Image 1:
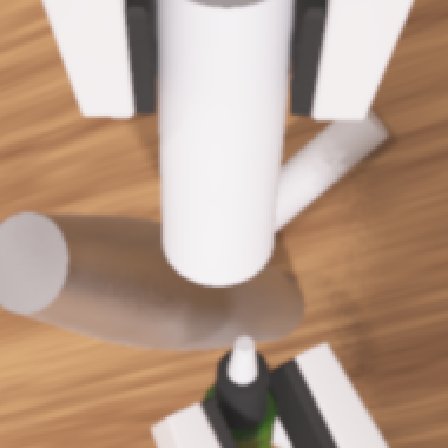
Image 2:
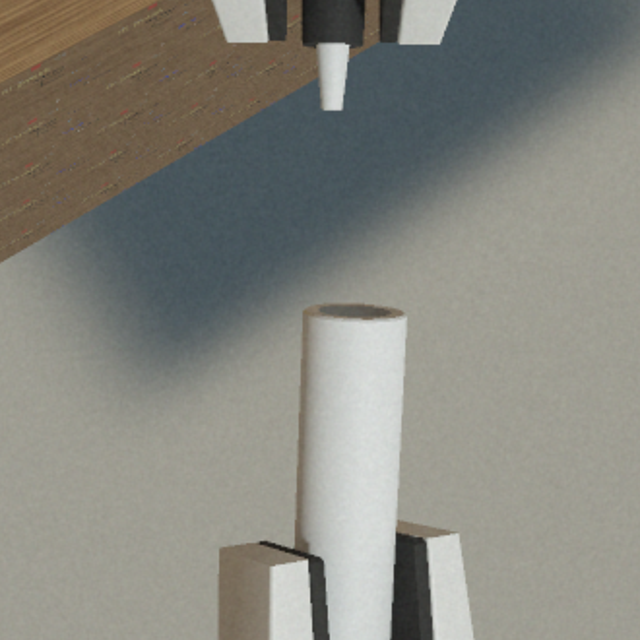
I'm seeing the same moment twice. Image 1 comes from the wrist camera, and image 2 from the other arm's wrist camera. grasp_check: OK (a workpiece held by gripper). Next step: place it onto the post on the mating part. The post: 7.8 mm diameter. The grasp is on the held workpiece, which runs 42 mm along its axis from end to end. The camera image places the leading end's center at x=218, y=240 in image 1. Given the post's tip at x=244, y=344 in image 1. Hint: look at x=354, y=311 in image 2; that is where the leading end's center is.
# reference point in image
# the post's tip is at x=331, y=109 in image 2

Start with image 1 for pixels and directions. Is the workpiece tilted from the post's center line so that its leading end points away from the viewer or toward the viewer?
Toward
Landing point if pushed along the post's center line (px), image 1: x=214, y=340
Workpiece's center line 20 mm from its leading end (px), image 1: x=221, y=123
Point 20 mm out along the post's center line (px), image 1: x=251, y=262
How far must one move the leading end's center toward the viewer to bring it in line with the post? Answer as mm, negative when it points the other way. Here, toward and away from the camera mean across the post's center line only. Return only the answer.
0.4
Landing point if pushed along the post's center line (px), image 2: x=358, y=111
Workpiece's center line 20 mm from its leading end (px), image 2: x=347, y=470
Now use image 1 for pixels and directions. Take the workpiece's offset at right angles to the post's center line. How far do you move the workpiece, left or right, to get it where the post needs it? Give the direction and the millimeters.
3.9 mm right
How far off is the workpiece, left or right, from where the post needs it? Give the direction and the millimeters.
3.9 mm left
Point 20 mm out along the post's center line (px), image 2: x=328, y=281
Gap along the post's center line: 23.7 mm
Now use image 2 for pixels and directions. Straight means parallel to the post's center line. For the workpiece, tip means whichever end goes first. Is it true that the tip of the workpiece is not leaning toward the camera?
No
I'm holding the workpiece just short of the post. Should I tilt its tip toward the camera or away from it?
Away from the camera.
